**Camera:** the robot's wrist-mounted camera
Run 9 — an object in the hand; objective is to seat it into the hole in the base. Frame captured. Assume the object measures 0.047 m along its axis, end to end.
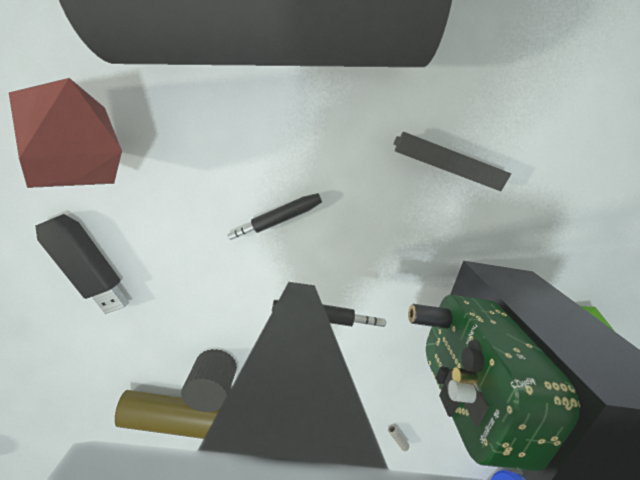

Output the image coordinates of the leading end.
(385, 323)
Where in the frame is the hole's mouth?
(411, 313)
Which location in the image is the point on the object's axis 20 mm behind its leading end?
(338, 315)
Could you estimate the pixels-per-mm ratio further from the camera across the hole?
1.0
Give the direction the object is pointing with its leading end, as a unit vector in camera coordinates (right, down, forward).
[0.98, 0.17, 0.08]
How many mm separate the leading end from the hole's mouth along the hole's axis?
8.6 mm
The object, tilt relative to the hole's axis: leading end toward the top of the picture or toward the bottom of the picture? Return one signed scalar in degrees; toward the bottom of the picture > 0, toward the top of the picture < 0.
1
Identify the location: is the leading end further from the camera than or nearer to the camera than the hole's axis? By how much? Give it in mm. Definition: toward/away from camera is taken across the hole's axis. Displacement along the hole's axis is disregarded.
5.9 mm further
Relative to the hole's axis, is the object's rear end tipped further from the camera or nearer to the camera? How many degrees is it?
1° nearer
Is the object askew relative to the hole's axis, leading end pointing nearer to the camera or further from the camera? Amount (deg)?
1° further
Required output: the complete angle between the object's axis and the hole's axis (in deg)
1
